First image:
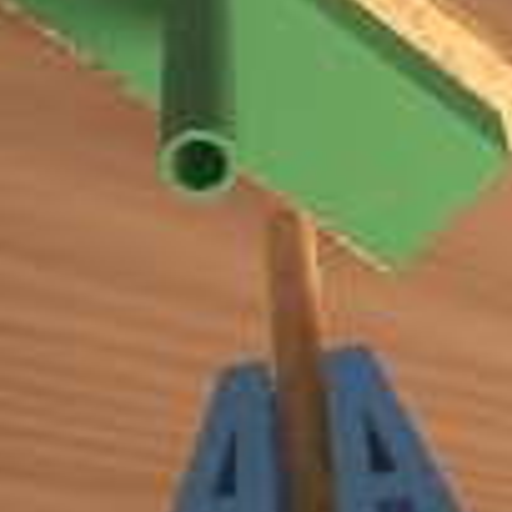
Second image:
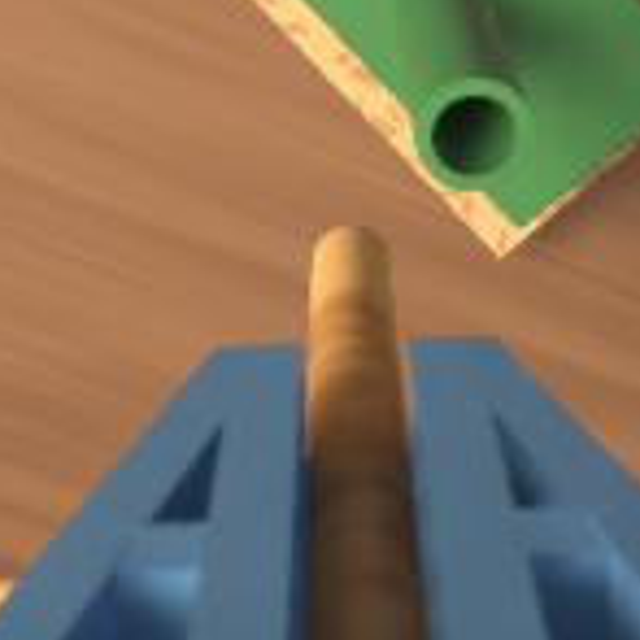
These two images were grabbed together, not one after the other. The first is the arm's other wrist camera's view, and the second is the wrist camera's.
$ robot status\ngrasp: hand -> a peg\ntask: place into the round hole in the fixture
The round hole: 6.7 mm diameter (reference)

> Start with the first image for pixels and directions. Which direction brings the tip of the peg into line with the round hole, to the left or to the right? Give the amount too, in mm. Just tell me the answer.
Left, 9.6 mm
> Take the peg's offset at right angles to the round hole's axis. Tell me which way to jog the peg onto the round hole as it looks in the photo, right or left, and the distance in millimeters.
Left, 9.6 millimeters
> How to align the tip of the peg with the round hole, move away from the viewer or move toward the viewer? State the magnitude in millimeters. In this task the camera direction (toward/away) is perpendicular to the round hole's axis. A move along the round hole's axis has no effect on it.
Away, 3.2 mm
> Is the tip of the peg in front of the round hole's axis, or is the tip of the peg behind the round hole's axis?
In front
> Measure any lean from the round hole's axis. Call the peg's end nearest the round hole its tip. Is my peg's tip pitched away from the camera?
No.
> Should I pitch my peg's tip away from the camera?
Yes.
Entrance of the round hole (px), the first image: (200,165)
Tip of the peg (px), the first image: (289,230)
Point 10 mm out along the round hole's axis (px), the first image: (200,211)
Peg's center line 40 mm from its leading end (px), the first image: (311,483)
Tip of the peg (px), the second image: (351,261)
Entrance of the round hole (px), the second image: (474,136)
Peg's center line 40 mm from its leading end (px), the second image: (364,594)
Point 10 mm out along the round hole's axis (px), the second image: (486,181)
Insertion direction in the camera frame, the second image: [-0.04, -0.36, 0.93]
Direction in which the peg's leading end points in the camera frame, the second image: [-0.04, -0.32, 0.95]
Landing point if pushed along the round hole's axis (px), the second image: (347,162)
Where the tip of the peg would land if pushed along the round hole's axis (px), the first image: (282,138)
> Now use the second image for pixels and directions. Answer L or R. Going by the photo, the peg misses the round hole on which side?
L
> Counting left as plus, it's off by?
10.1 mm
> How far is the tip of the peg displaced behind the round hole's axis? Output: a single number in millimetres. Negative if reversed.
0.5
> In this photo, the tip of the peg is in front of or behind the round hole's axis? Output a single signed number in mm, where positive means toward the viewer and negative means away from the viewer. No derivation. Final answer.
-0.5
